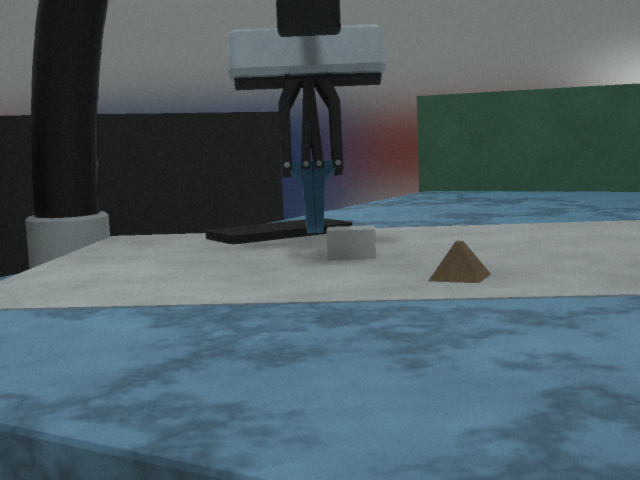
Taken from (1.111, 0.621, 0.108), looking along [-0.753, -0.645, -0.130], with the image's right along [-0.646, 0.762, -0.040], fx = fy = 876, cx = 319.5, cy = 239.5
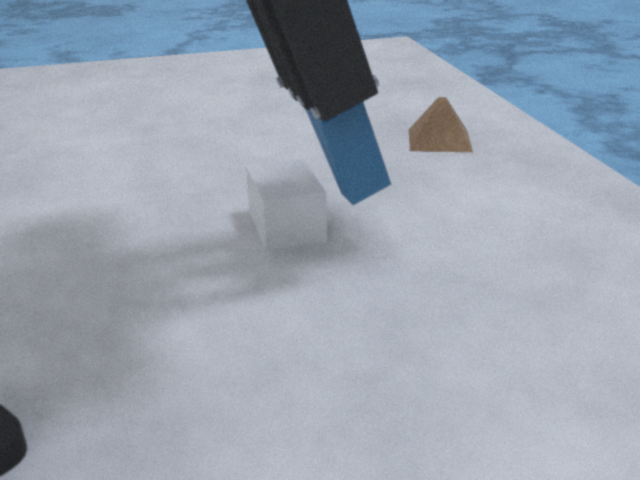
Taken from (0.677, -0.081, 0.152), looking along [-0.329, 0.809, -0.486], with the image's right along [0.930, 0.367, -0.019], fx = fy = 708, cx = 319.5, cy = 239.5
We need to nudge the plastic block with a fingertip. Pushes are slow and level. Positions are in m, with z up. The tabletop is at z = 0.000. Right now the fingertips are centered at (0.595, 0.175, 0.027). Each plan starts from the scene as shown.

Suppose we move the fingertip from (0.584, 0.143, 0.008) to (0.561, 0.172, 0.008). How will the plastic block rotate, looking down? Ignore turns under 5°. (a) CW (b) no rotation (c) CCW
b

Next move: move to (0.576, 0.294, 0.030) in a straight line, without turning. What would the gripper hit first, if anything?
Nothing

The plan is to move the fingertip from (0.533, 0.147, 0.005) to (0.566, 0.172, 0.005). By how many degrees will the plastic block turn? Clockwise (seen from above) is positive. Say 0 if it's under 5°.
-51

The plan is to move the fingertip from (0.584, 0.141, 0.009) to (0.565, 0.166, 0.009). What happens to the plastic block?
It slides along with almost no turn.

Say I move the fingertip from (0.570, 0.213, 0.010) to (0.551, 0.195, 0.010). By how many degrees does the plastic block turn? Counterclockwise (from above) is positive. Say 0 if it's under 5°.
43

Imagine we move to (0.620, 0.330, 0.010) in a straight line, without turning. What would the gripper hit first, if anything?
The pyramid

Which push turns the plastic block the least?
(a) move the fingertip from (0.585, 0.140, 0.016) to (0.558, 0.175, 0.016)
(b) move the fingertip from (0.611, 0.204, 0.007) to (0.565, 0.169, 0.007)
(a)

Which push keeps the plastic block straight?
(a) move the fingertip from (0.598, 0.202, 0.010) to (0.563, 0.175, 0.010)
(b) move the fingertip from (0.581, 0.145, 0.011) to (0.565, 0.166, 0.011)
(b)

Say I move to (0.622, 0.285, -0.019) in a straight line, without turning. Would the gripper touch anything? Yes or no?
Yes
